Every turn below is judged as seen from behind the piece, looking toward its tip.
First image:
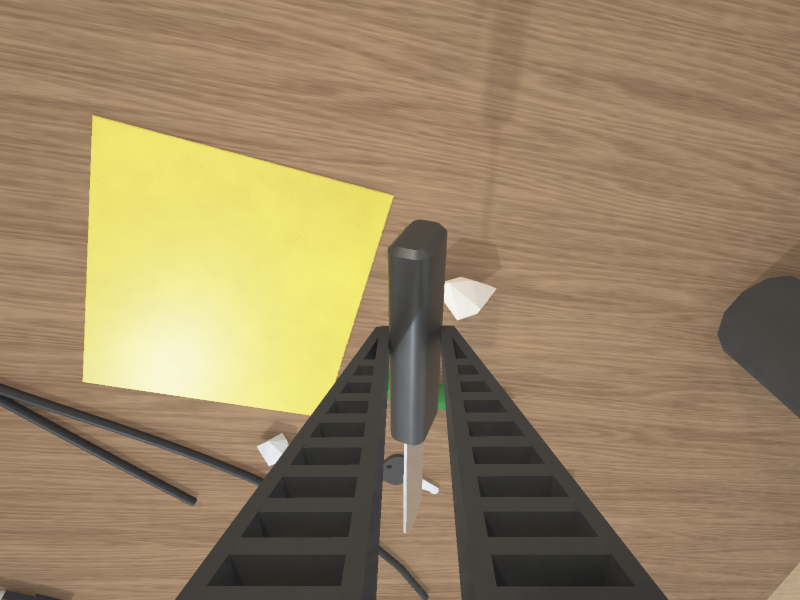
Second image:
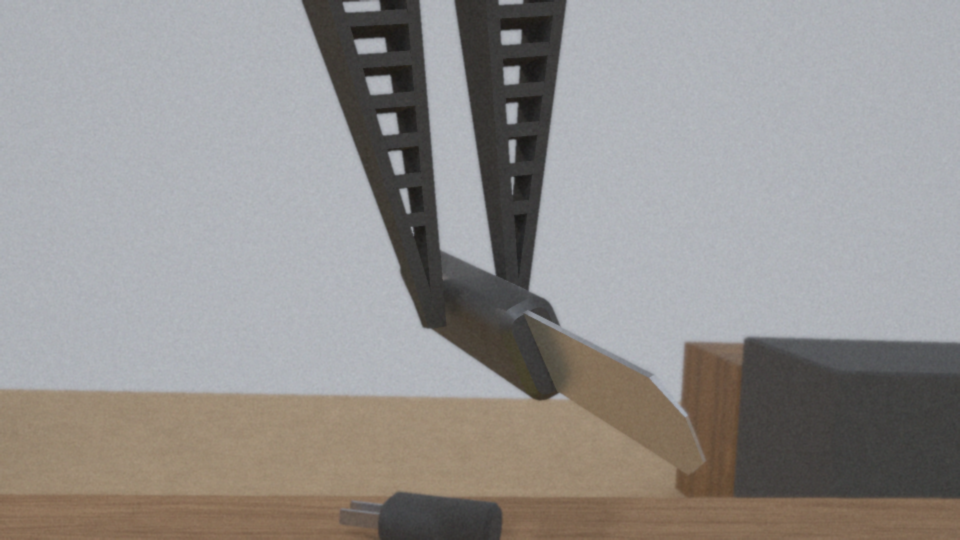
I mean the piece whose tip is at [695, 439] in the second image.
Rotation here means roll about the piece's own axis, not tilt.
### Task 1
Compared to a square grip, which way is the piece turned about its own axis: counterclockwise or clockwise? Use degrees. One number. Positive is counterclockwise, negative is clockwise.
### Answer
-21

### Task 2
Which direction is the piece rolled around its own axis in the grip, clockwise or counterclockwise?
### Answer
clockwise

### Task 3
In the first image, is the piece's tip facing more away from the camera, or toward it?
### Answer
away
